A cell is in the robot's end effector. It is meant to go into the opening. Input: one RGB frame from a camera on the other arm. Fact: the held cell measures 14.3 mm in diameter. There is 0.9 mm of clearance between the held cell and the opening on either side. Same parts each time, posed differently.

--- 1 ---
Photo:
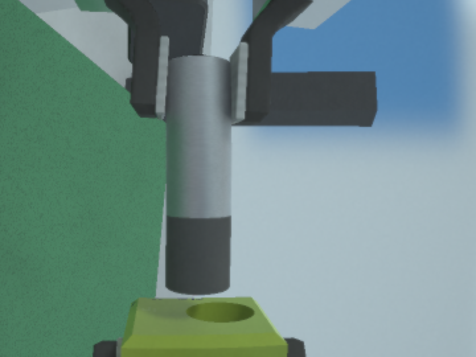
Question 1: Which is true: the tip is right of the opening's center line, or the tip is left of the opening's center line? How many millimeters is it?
5.3 mm left
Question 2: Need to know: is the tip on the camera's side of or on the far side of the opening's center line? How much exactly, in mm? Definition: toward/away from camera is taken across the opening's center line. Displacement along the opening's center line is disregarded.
4.8 mm to the camera's side
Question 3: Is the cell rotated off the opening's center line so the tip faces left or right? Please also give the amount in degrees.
0°
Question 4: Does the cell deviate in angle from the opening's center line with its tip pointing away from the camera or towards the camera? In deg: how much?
0°
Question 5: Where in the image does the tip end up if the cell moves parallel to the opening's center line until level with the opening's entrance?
[196, 317]
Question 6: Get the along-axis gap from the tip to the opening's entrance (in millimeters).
7.1

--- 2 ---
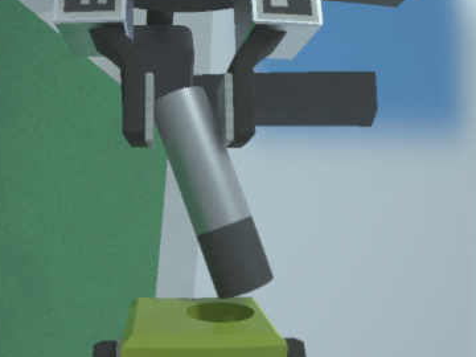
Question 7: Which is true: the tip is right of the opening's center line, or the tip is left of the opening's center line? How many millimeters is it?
6.0 mm right
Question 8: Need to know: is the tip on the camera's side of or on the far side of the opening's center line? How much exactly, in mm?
4.6 mm to the far side
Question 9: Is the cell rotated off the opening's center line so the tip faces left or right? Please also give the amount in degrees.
21° right
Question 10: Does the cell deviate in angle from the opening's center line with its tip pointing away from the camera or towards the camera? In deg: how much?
5° towards
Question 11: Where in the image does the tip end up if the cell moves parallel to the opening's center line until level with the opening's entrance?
[245, 306]
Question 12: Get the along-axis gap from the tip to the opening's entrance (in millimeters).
4.6

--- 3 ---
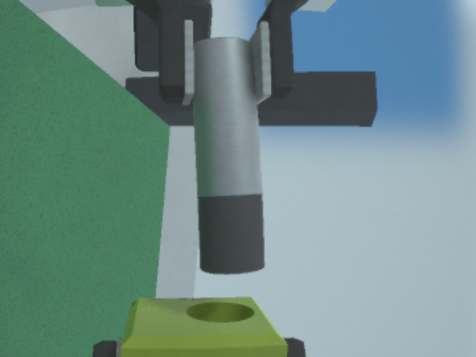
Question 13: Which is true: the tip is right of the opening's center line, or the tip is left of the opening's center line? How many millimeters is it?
2.5 mm right
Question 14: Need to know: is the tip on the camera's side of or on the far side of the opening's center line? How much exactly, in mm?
4.9 mm to the camera's side
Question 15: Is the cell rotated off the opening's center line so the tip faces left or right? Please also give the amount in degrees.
3° right
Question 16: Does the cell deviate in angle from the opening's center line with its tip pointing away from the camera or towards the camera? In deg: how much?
2° towards
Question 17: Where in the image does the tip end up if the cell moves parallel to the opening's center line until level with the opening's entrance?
[230, 318]
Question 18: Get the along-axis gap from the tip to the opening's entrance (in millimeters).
11.4
